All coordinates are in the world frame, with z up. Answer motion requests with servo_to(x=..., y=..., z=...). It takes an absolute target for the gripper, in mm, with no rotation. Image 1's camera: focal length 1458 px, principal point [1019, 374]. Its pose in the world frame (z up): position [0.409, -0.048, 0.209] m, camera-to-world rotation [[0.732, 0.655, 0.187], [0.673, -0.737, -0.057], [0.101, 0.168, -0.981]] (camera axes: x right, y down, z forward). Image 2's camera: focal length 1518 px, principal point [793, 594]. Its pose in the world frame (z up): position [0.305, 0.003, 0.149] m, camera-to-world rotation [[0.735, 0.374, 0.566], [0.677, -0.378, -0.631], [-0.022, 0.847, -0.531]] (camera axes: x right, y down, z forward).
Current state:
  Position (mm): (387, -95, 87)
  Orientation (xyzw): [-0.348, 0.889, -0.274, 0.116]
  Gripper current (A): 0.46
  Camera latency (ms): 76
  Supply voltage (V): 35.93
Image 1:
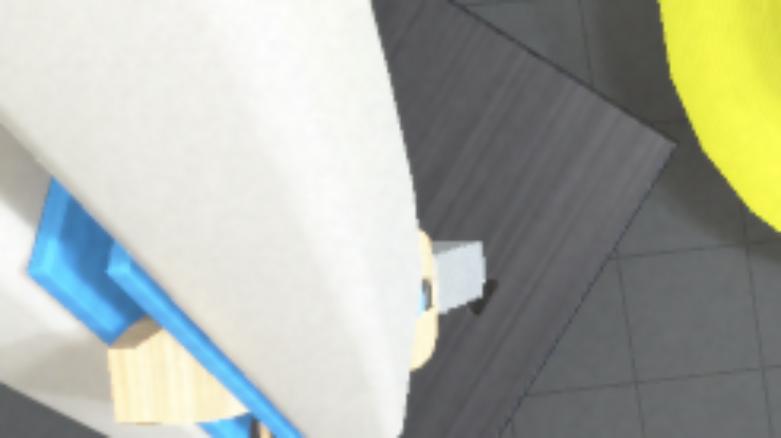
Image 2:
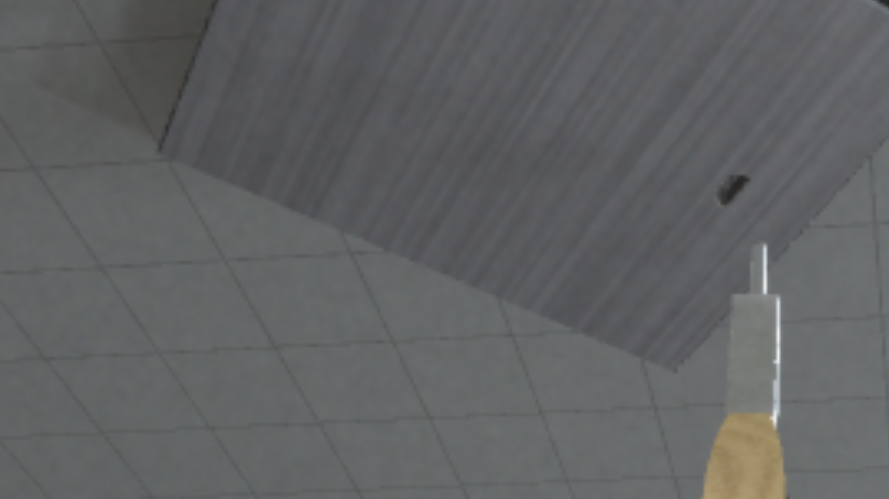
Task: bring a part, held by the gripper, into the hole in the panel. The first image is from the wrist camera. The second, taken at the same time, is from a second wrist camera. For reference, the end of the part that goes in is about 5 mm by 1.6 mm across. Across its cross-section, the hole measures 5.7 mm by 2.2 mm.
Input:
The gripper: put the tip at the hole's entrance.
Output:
servo_to(x=388, y=-102, z=70)
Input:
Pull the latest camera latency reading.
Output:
76 ms
